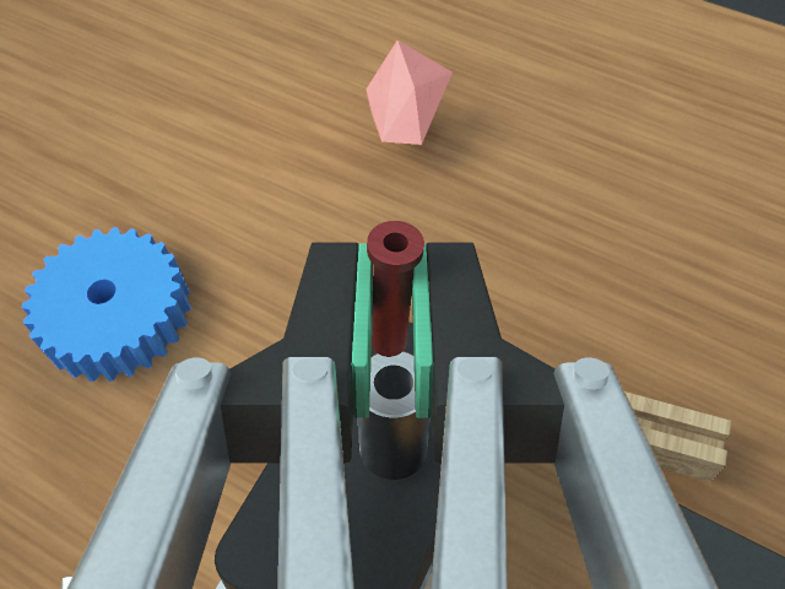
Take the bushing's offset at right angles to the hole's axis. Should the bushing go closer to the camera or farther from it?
Closer
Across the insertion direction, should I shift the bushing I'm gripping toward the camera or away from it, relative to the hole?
I should shift it toward the camera.
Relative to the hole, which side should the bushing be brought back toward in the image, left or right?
Right
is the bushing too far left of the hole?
yes
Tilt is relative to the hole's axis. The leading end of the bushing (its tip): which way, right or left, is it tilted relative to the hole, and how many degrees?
Left, 2.4°
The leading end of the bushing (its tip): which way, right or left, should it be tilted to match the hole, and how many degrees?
Right, 2.4°
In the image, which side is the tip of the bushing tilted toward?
Left
